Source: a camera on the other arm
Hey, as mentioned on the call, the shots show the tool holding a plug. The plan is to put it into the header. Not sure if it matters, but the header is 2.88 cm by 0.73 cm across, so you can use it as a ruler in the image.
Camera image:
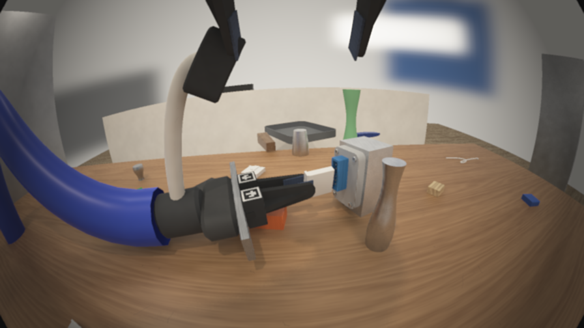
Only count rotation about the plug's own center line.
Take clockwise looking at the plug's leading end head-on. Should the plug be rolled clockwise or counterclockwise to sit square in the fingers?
clockwise
